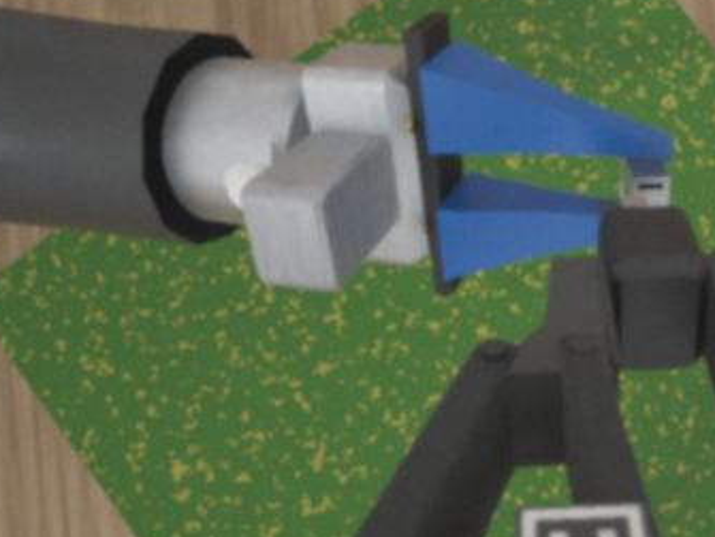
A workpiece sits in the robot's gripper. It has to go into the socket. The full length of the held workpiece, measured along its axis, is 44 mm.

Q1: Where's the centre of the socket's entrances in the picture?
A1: [650, 206]
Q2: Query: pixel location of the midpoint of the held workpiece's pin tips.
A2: [632, 219]
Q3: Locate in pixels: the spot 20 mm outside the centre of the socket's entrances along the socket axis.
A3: [663, 246]
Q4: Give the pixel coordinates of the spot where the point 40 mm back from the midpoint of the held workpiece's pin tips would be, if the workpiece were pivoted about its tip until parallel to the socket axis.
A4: [659, 315]
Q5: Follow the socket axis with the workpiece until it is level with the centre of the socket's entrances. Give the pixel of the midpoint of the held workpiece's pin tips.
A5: [626, 199]
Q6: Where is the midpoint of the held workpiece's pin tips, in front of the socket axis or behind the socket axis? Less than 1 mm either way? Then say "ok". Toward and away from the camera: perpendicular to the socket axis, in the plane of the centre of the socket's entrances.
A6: In front
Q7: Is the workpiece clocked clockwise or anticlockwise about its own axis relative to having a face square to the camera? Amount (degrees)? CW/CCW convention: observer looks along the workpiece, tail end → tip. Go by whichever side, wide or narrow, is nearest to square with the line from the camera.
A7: Clockwise, 14 deg
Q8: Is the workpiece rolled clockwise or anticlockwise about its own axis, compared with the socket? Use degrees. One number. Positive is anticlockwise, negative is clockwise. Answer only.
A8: 0
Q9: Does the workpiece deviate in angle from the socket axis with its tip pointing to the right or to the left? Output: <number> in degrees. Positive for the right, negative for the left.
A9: 1
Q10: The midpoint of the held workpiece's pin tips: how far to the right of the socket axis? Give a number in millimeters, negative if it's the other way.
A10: -6
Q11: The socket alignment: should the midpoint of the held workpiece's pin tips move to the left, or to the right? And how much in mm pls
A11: Right, 6 mm
